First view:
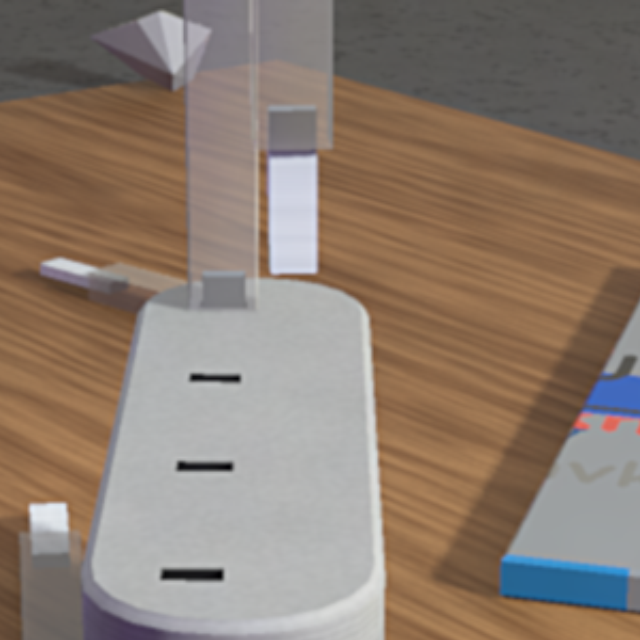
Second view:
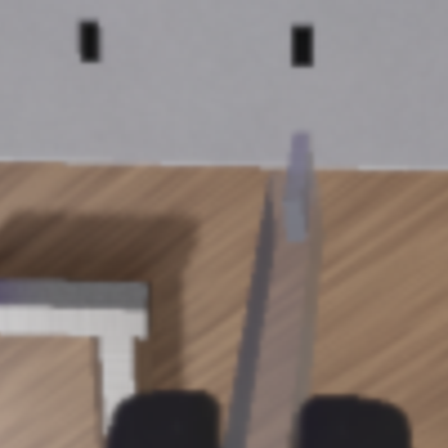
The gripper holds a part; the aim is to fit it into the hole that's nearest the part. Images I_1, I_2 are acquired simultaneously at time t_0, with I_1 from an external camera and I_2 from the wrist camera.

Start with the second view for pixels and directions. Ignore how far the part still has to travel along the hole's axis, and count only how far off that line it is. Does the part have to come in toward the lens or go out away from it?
in
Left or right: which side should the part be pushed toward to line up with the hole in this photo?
left
